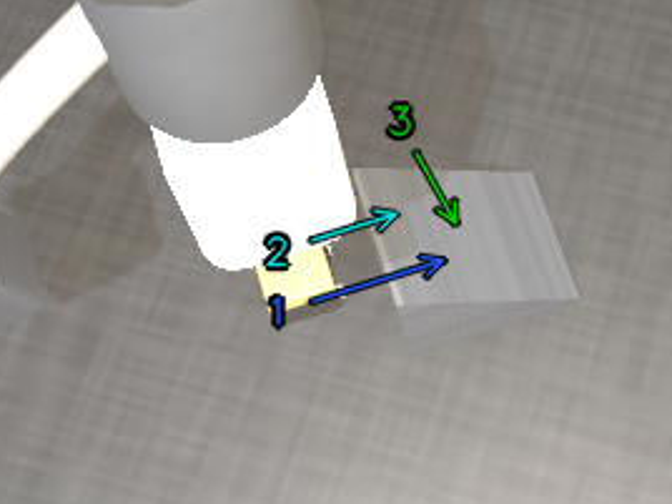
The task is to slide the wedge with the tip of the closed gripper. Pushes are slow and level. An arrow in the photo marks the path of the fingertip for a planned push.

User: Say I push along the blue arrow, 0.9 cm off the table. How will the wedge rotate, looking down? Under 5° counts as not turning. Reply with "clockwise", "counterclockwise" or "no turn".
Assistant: no turn
